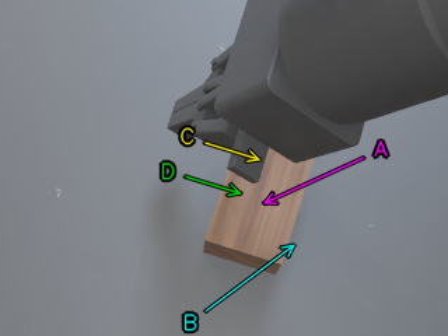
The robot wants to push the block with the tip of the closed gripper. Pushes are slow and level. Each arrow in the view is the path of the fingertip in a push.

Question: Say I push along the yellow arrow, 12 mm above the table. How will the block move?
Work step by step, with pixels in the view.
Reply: The push goes from (205, 142) to (258, 159).
In the view, it goes mostly right.
The center of mass is at (258, 204).
The push's line passes above the center of mass.
Pushing right, above the center of mass, turns it clockwise.
Answer: It slides, and turns clockwise by about 35° (seen from above).
